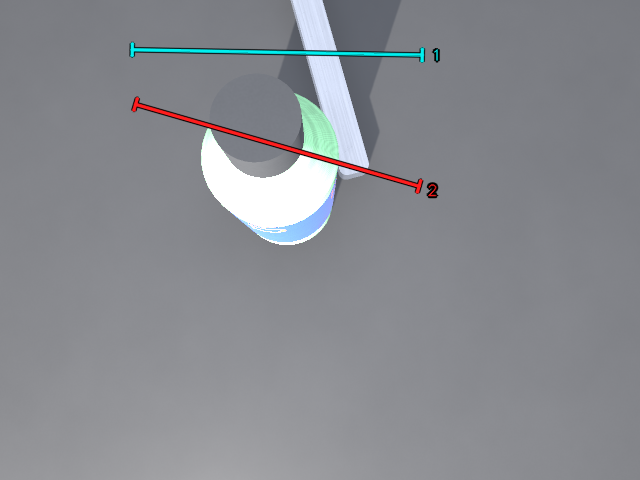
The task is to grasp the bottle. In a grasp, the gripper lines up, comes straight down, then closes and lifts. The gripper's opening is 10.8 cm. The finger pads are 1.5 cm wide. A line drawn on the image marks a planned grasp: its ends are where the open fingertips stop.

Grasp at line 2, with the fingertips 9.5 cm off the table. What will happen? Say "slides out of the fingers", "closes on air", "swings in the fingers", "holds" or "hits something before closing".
holds
